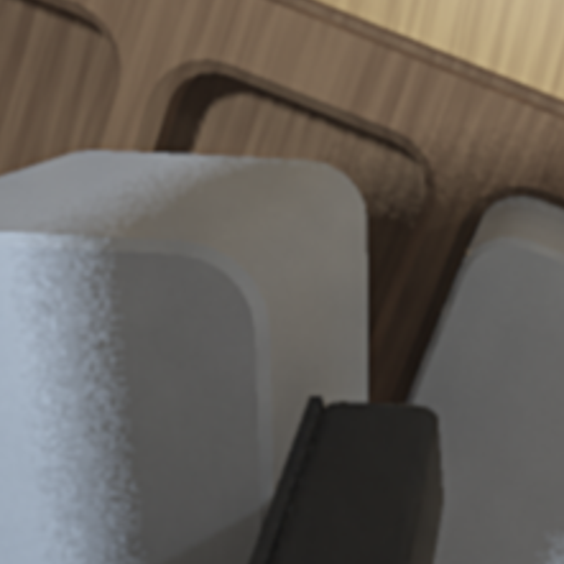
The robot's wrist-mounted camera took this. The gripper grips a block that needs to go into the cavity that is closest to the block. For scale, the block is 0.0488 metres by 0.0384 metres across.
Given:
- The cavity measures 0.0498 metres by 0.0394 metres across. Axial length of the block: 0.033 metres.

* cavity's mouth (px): (252, 265)
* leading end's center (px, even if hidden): (210, 352)
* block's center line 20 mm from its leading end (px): (121, 440)
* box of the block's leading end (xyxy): [46, 153, 362, 536]
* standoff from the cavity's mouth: 22.7 mm
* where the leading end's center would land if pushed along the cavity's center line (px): (277, 286)

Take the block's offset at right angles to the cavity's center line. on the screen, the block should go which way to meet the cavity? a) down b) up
b

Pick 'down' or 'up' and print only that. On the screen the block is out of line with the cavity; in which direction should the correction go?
up

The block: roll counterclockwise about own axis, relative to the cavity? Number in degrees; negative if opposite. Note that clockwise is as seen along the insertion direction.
20

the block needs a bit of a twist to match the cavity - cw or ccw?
cw

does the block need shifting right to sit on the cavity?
no

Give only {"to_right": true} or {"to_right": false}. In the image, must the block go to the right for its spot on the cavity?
{"to_right": false}
